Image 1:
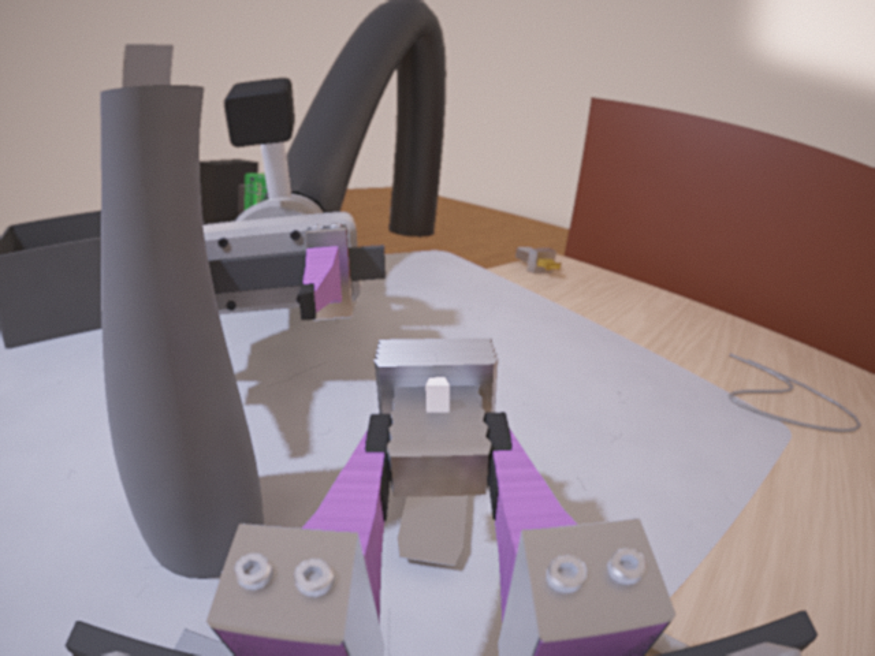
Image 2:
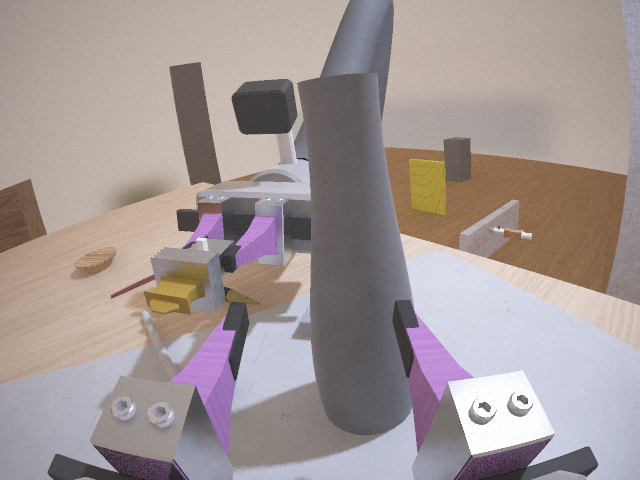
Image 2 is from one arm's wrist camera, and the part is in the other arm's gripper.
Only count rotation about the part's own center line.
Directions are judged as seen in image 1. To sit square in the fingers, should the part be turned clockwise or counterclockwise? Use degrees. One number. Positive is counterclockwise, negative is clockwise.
0
